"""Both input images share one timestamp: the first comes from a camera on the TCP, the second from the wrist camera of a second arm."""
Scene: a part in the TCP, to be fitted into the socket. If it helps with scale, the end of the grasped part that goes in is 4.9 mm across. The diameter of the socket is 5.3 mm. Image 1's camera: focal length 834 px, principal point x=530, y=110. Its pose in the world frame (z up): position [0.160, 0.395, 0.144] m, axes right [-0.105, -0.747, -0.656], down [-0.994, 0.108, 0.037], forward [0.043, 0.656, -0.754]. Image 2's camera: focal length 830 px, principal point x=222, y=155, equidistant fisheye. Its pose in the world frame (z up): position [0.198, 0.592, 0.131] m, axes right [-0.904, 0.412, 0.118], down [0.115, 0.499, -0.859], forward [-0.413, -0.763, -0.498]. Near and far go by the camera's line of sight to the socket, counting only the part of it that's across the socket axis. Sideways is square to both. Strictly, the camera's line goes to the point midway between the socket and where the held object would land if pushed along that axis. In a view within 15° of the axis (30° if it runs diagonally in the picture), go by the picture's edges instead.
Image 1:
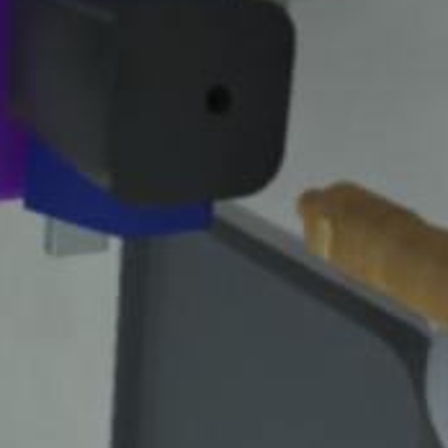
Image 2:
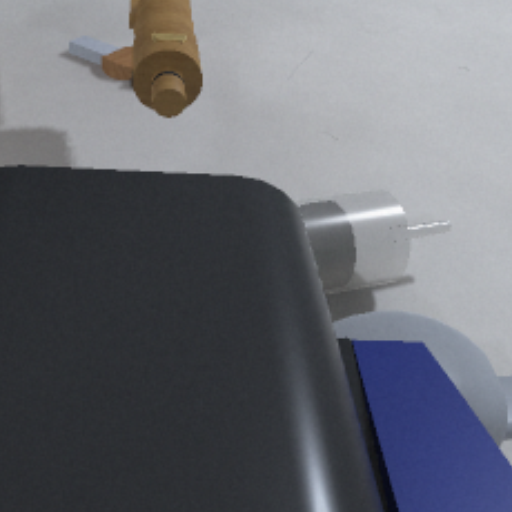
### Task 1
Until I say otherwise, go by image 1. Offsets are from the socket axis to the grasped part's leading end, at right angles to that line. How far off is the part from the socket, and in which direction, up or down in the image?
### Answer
8.1 mm down

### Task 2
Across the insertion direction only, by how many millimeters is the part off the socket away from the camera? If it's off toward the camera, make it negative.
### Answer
-1.8 mm

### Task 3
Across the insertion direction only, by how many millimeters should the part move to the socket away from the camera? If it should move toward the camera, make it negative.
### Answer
+1.8 mm
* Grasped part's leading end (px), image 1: x=310, y=204
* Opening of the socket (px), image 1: x=220, y=100
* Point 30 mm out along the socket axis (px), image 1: x=318, y=143
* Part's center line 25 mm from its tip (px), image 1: x=425, y=267
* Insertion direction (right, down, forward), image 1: [-0.72, -0.22, 0.65]
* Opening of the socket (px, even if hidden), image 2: x=118, y=310
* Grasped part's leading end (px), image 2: x=169, y=103
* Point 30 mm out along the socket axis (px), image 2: x=121, y=160
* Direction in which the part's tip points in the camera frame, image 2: [0.09, 0.53, -0.84]
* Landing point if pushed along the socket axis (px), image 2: x=182, y=275
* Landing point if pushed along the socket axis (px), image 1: x=187, y=138

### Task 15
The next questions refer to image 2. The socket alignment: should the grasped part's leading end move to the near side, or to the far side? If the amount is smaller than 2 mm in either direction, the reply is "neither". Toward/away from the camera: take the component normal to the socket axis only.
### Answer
Far side
